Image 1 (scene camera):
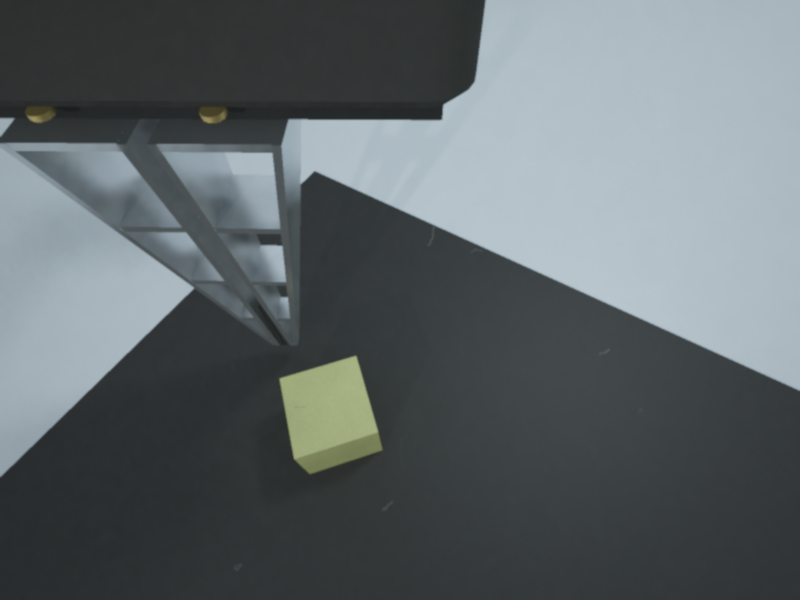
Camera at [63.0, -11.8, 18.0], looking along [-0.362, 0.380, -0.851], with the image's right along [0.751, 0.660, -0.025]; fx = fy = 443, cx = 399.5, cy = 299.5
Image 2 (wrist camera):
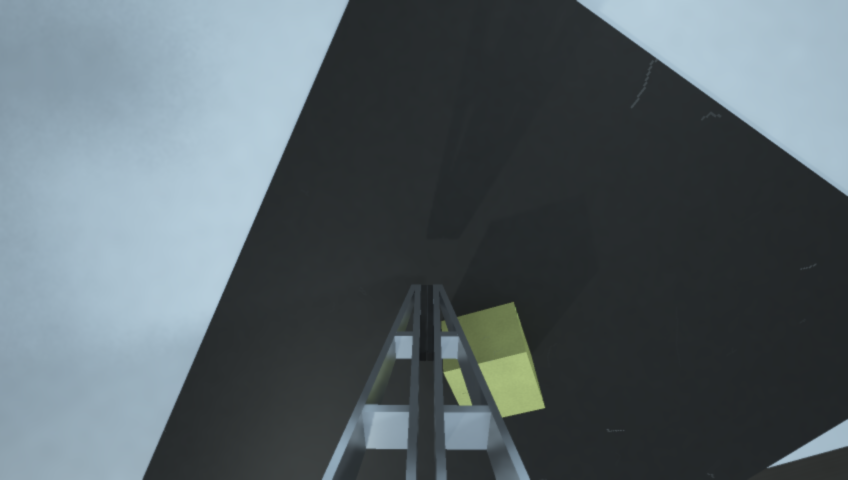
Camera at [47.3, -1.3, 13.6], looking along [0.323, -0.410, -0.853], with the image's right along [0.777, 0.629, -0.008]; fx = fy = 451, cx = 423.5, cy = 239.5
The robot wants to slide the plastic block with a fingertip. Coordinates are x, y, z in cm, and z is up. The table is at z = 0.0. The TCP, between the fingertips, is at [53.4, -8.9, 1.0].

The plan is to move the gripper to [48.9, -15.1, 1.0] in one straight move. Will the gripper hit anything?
No
